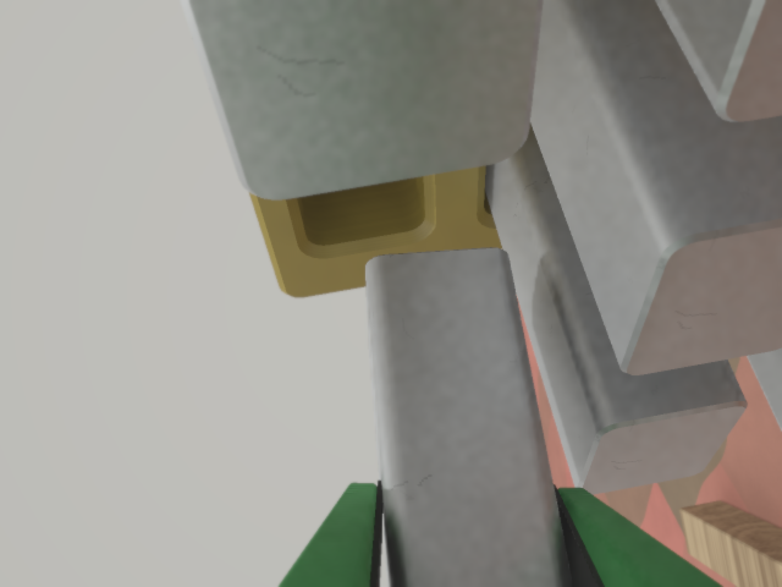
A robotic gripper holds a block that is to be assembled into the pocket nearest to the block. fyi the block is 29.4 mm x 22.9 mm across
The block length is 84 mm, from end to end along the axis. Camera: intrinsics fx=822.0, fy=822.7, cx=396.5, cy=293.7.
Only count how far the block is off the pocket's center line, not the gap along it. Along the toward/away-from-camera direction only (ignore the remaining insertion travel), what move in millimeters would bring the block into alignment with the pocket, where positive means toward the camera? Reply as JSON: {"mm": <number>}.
{"mm": -6}
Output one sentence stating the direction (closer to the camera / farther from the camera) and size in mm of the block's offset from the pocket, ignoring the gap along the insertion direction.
The block is 6 mm closer to the camera.
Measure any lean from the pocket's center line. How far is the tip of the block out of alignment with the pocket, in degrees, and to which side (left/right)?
4.8 degrees, right
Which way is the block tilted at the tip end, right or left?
Right
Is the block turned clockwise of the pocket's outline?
Yes.
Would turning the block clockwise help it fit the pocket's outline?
No.
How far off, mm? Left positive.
-9 mm
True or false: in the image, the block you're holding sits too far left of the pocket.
False
